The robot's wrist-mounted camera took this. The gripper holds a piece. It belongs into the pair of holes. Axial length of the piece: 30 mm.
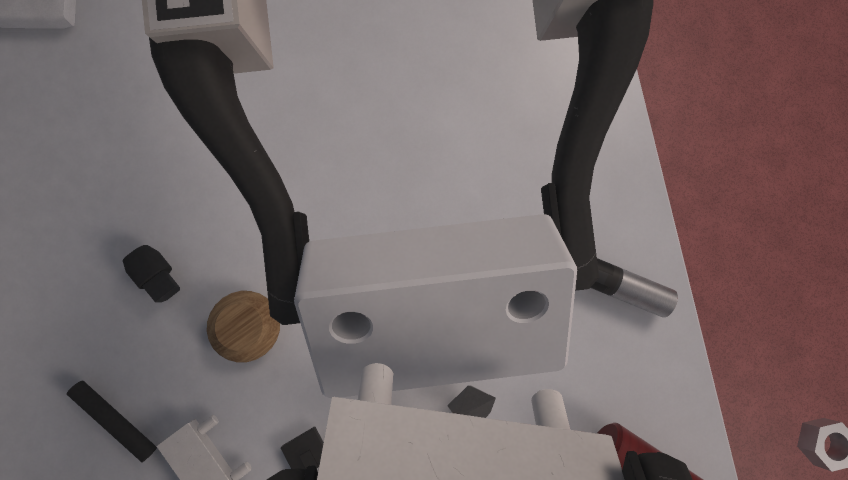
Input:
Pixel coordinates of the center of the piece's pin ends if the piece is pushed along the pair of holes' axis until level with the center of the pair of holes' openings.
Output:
(459, 359)

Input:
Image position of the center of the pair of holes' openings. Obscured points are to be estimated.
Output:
(439, 317)

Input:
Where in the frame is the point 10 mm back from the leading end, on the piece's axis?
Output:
(466, 433)

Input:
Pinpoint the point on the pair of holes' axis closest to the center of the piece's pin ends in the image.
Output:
(443, 341)

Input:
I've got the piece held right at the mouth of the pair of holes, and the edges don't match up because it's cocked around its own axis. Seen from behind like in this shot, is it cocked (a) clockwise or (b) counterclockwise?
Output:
a

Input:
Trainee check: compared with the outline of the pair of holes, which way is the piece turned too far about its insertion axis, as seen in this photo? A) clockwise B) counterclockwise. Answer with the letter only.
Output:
A

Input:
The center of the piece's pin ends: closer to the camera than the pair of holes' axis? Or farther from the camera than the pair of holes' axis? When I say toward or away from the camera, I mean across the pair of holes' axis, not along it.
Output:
Farther

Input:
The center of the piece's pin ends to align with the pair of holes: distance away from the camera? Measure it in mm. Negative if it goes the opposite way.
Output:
-11.6

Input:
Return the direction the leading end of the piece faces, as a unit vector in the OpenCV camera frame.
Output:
[0.00, -0.58, 0.81]

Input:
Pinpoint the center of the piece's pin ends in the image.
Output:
(463, 384)

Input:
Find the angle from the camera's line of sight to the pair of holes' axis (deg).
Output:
44
